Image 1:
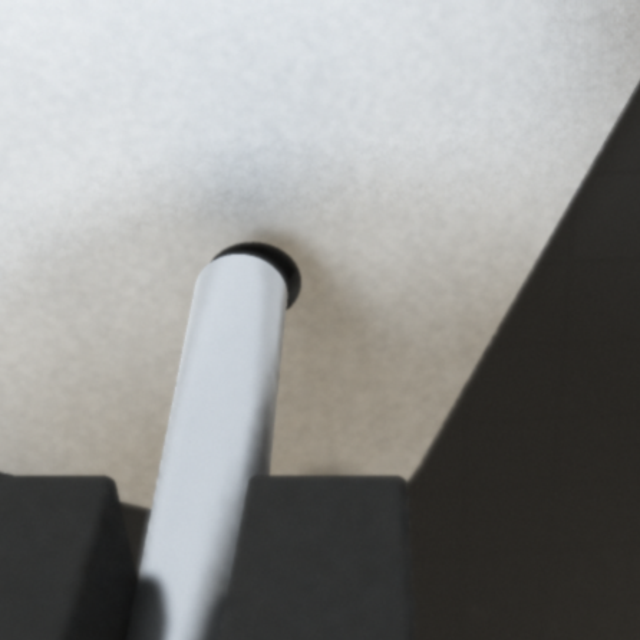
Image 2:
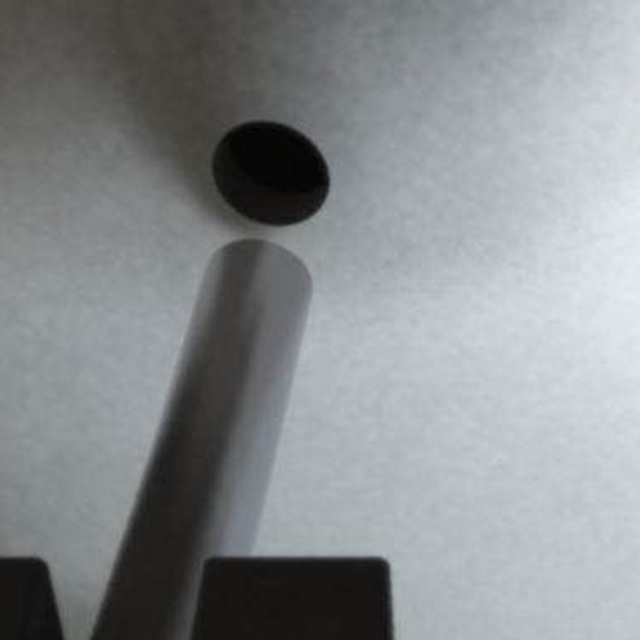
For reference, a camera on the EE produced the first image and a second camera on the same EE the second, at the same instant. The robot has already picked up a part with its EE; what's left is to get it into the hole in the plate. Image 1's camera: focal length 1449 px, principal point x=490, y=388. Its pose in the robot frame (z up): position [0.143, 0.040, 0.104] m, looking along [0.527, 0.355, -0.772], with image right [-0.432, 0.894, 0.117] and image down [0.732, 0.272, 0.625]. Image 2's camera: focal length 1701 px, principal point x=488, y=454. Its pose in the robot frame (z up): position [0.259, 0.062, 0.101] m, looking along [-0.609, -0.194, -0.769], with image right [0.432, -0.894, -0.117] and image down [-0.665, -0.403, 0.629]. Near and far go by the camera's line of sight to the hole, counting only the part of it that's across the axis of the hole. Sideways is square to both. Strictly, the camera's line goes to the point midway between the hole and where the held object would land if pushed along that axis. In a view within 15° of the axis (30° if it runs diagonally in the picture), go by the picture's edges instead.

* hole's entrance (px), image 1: x=253, y=282
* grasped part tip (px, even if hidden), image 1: x=241, y=289
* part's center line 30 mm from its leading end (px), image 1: x=198, y=587
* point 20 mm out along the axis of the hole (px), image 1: x=250, y=458
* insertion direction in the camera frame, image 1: [-0.12, -0.62, 0.77]
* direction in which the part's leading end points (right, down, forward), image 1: [-0.06, -0.59, 0.81]
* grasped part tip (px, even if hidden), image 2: x=260, y=278
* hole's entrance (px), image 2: x=270, y=174
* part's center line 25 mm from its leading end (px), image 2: x=176, y=591
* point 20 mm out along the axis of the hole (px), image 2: x=186, y=372
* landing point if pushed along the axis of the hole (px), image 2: x=281, y=225
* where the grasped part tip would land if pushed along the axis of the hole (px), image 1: x=243, y=243
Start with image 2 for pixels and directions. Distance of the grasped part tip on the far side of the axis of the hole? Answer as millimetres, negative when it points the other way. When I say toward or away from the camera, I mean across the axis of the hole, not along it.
3
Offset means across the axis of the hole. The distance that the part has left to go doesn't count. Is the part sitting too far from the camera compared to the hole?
Yes
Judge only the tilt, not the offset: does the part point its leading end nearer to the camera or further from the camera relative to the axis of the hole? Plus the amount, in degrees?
nearer, 1°
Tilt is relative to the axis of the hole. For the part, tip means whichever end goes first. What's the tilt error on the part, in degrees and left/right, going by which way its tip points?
4° left
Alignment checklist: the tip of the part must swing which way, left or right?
right
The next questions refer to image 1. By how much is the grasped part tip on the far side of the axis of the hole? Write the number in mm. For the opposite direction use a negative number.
-3
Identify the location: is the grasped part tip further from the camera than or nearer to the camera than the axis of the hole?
nearer
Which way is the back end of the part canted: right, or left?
It's canted left.
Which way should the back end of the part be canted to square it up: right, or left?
It should be canted right.
